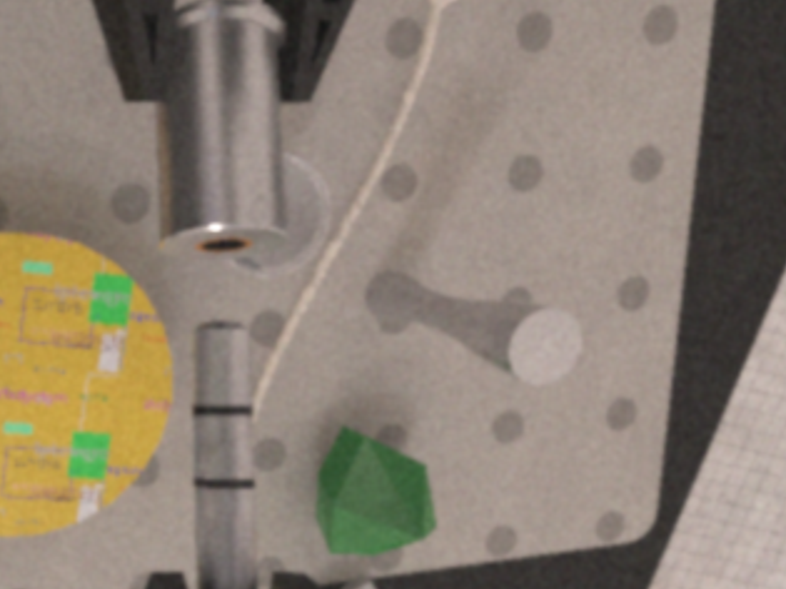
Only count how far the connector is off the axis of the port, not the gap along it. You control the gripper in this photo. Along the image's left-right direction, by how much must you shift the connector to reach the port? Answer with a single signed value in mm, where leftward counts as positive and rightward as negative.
-0.9 mm
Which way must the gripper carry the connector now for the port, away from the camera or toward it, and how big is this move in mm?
Away from the camera, 28.9 mm.
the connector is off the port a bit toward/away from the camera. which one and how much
toward, 28.9 mm
